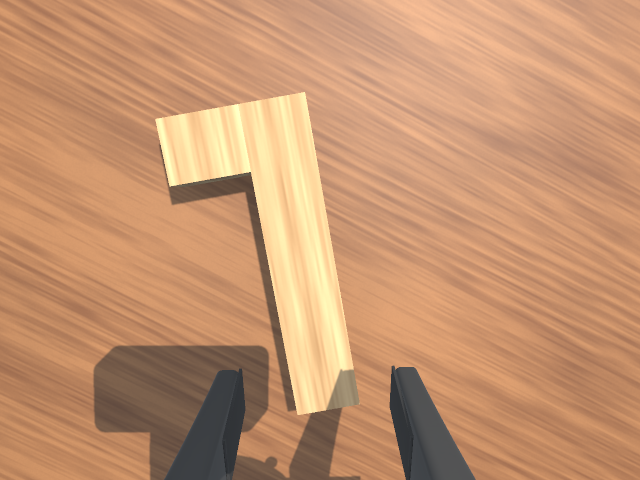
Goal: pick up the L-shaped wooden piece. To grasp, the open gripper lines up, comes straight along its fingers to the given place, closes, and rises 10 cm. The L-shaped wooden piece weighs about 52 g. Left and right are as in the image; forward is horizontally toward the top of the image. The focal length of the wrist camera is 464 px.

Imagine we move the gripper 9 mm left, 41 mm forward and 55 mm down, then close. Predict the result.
It's held firmly, and lifts cleanly.

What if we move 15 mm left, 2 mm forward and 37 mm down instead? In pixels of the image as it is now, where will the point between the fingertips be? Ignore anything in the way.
[277, 341]

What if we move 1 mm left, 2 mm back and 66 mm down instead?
[313, 327]

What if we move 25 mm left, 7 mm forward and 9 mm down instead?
[235, 354]

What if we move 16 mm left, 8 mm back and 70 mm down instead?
[280, 339]

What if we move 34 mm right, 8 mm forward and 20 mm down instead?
[417, 337]

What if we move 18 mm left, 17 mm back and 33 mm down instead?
[267, 392]
